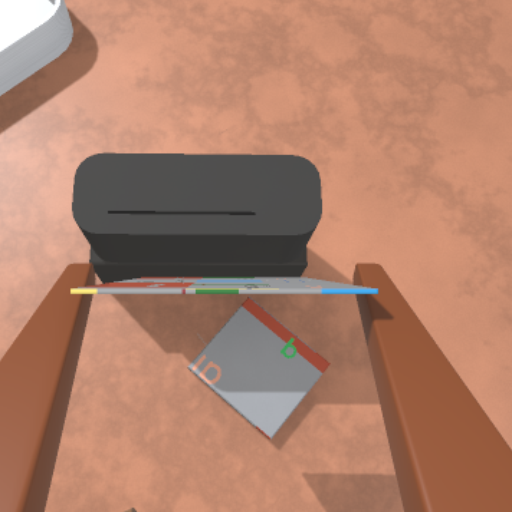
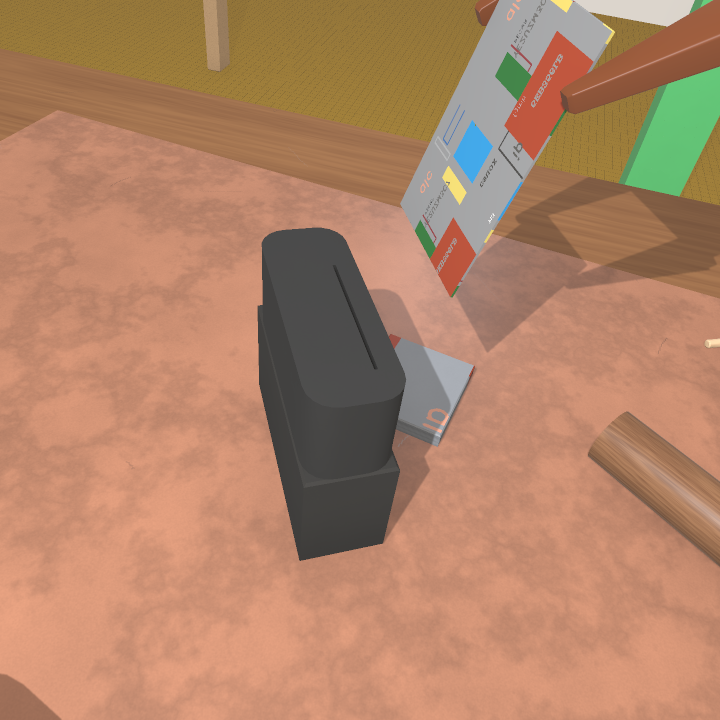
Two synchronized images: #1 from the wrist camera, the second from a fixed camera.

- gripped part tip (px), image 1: (224, 279)
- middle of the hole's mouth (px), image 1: (181, 212)
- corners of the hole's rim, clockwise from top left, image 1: (110, 210), (252, 211), (252, 214), (110, 213)
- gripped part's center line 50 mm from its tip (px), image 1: (224, 284)
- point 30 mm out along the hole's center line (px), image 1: (177, 177)
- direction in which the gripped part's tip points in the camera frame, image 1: [0.00, 0.01, 1.00]
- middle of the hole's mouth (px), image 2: (353, 312)
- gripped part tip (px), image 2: (424, 247)
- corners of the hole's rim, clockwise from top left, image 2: (333, 267), (336, 266), (377, 366), (373, 367)
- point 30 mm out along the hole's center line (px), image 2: (361, 238)
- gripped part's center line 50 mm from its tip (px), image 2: (495, 116)
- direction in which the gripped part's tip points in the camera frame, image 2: [-0.37, 0.69, 0.62]
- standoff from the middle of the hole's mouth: 13 mm
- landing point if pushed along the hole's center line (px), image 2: (418, 277)
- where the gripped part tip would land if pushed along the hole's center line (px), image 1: (223, 288)
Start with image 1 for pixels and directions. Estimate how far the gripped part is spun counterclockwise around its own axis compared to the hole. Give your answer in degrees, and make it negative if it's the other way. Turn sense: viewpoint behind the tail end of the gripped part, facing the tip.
0
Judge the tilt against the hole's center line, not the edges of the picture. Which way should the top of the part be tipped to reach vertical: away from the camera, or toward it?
away
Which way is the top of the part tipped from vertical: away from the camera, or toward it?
toward
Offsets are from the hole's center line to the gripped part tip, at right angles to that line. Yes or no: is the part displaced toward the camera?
Yes
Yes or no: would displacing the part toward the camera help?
No
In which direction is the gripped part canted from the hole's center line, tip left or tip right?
right
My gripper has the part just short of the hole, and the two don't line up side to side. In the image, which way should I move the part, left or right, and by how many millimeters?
Left, 14 mm
